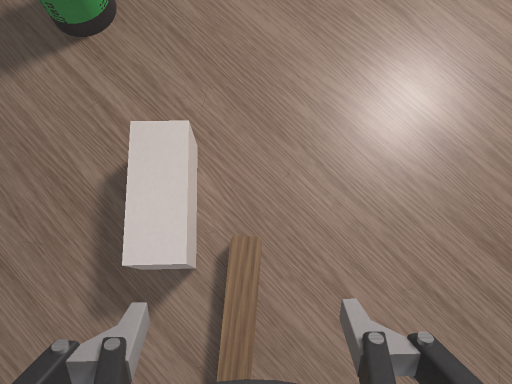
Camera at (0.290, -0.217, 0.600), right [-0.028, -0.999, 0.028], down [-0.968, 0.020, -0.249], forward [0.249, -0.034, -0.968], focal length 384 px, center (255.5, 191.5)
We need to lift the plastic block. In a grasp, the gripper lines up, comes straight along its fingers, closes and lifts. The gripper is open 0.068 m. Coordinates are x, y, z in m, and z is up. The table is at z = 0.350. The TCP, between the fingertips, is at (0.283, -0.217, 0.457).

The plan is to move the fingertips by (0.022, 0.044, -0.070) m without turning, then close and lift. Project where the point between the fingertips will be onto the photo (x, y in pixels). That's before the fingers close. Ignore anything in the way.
(163, 265)

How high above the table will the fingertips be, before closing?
0.037 m

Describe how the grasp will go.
It's held firmly, and lifts cleanly.

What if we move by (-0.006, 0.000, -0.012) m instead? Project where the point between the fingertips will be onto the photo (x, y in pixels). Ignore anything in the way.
(245, 324)

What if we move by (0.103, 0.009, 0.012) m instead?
(216, 37)

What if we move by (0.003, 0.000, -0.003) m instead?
(245, 303)

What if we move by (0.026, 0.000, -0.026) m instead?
(243, 244)
